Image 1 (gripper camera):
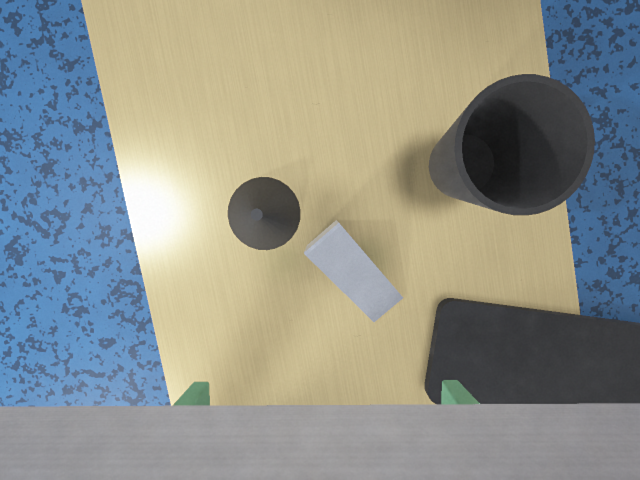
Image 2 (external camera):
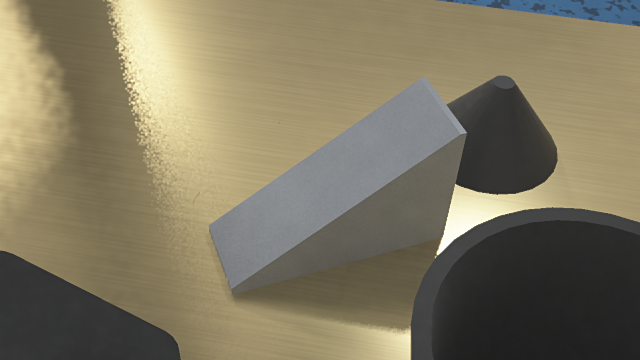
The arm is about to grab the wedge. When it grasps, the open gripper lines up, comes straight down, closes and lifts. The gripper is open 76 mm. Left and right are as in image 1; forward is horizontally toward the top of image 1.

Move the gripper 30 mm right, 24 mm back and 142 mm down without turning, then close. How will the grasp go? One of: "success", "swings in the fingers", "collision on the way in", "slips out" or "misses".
misses

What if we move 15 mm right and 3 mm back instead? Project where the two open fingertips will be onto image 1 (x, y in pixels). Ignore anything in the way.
(255, 410) and (487, 409)

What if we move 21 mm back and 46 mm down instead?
(241, 393) and (408, 392)

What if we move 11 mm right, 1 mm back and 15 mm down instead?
(251, 384) and (459, 383)

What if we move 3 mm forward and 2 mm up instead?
(207, 394) and (443, 392)

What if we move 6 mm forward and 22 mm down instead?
(226, 355) and (424, 354)

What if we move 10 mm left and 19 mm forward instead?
(177, 344) and (412, 343)
